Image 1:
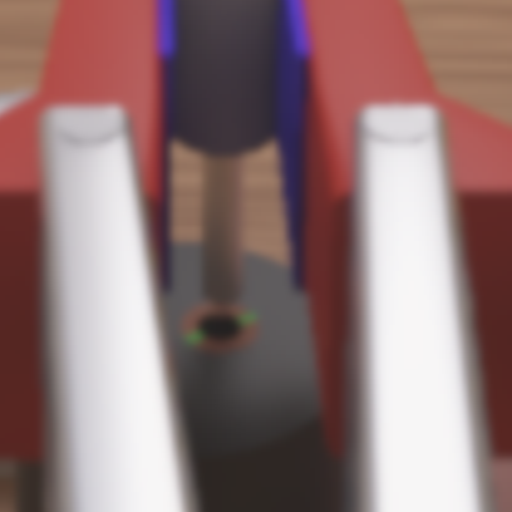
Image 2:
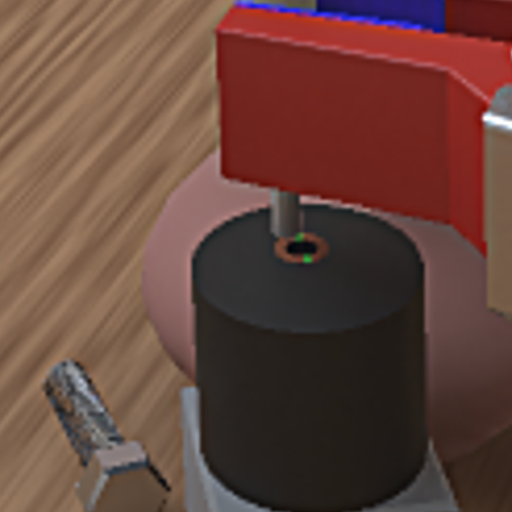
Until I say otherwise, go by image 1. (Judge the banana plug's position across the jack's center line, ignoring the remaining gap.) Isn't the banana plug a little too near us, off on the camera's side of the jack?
No

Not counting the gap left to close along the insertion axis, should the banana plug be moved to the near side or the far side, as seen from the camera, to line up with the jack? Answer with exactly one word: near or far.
near

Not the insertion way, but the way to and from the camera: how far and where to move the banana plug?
2.1 mm closer to the camera
